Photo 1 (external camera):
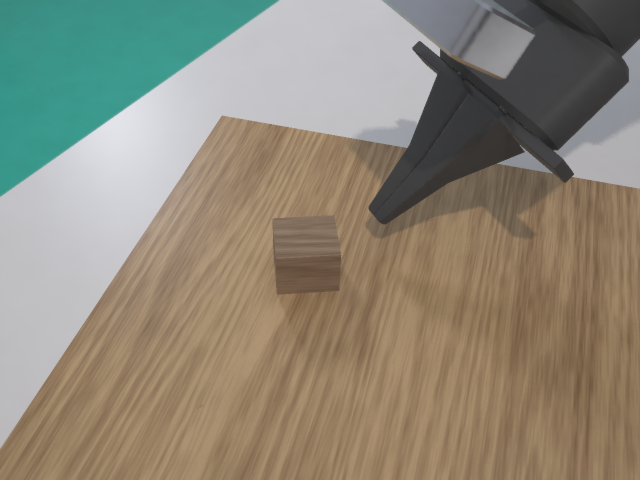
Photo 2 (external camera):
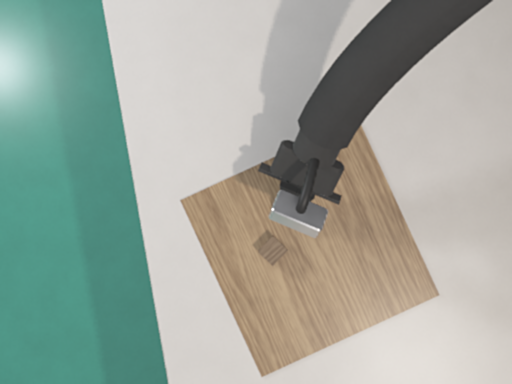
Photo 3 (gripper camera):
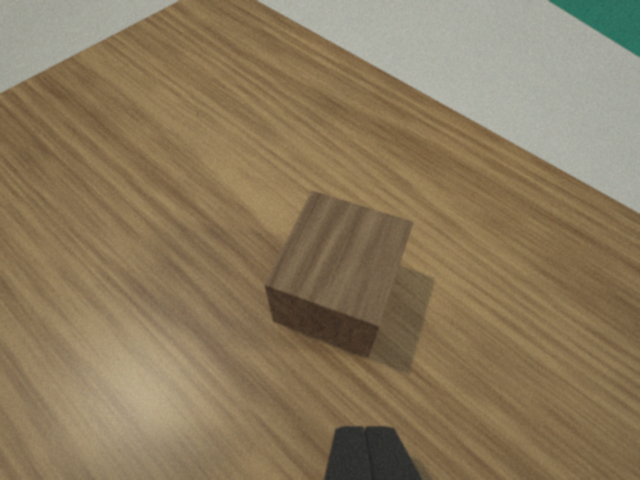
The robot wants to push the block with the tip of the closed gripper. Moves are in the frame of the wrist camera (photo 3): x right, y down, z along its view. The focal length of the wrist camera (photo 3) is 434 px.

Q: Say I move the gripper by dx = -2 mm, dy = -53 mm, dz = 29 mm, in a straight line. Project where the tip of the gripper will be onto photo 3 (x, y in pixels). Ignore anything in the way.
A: [347, 198]

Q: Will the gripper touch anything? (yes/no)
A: yes

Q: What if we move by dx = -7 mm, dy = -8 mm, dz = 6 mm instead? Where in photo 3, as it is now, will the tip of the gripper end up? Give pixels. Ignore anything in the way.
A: [331, 389]

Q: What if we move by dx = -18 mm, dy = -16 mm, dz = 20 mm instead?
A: [287, 338]

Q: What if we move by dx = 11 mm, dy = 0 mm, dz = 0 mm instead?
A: [414, 434]

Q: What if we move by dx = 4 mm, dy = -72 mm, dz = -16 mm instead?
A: [397, 67]
